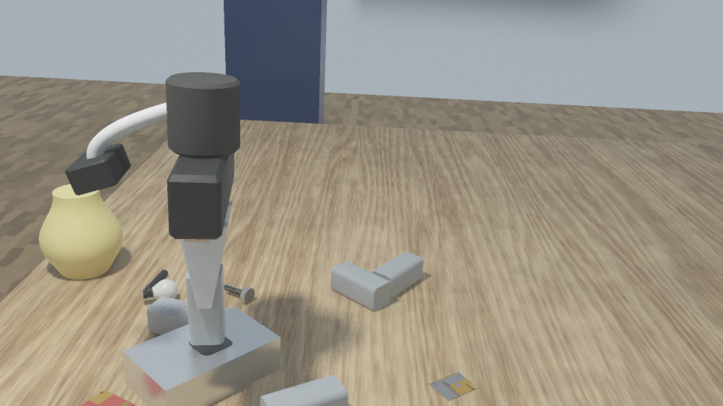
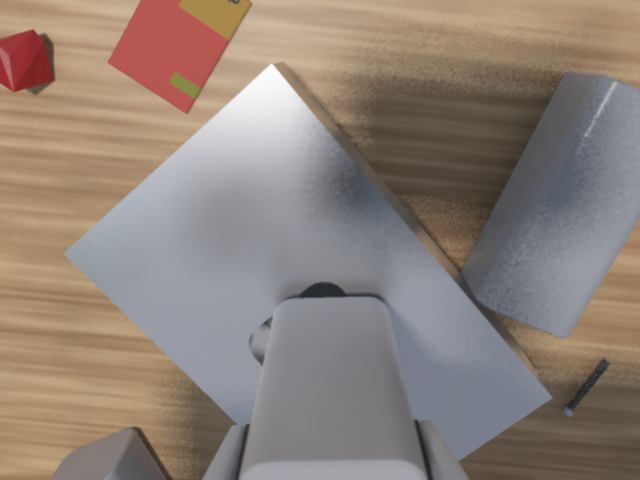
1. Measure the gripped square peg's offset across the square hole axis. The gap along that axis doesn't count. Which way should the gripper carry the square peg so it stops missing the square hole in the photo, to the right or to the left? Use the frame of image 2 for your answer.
It should carry it to the left.

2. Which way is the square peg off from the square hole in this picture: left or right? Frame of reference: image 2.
right

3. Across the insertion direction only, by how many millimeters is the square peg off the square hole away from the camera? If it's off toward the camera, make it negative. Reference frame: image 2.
-2.7 mm

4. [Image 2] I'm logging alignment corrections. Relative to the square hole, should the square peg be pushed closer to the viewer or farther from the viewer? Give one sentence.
It should be pushed farther from the viewer.
